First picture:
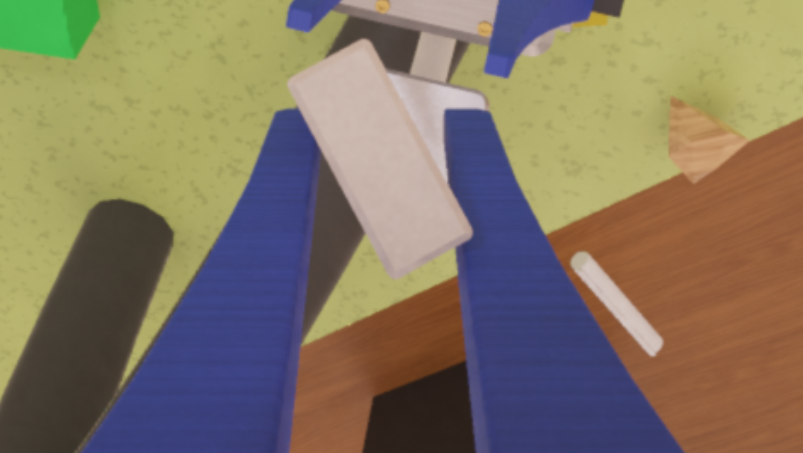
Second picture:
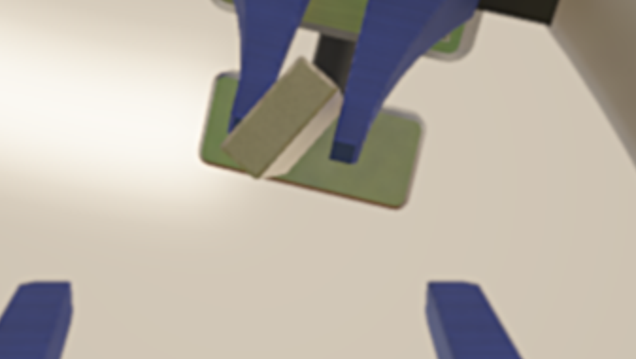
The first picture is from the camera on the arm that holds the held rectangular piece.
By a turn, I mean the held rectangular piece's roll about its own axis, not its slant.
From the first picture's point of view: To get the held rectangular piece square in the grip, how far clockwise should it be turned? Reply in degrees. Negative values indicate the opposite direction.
29
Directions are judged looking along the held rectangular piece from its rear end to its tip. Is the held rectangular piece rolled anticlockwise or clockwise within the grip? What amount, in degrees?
anticlockwise, 29 degrees
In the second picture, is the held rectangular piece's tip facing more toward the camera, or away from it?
toward
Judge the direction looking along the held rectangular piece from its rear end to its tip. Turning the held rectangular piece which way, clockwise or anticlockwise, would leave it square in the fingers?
clockwise
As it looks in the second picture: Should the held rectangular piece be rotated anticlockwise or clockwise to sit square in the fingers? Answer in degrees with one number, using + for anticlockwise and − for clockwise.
29
